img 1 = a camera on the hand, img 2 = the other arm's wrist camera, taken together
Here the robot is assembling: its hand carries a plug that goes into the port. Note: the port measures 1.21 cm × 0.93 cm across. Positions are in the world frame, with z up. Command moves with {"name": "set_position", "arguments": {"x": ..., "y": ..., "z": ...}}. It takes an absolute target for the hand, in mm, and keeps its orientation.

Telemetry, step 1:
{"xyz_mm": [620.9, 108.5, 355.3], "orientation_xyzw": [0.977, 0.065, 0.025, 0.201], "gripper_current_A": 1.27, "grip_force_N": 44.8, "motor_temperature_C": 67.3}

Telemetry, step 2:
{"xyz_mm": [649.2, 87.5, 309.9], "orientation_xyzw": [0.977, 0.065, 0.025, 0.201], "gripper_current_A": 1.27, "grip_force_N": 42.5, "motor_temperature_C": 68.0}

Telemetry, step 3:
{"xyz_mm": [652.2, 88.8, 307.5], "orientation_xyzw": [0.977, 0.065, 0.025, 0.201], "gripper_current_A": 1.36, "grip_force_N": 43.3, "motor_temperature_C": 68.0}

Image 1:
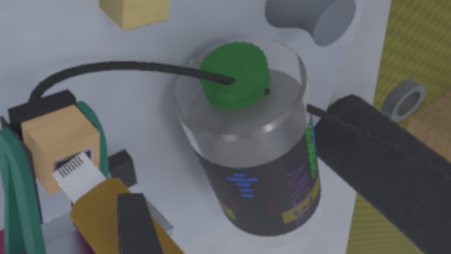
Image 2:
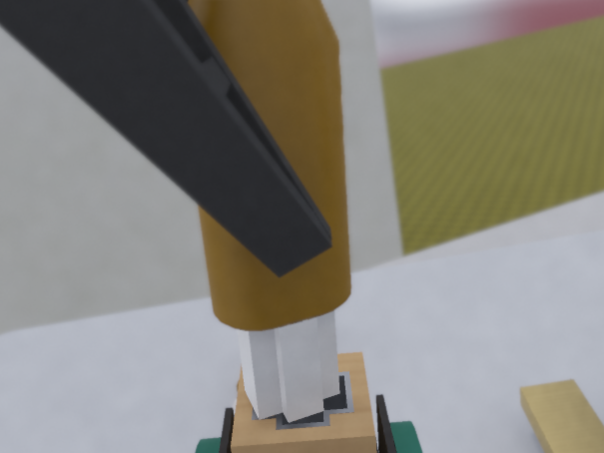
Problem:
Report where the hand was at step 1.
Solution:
[620.9, 108.5, 355.3]

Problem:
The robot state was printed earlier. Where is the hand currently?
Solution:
[652.2, 88.8, 307.5]

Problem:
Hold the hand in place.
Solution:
{"name": "set_position", "arguments": {"x": 652.2, "y": 88.8, "z": 307.5}}
